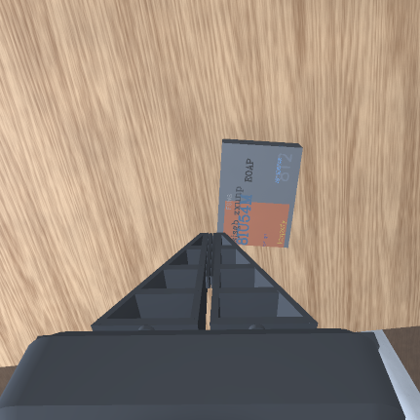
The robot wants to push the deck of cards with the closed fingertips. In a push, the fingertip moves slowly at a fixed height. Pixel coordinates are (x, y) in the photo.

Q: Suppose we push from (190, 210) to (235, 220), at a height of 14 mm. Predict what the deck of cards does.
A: It slides, and turns counterclockwise by about 20° (seen from above).
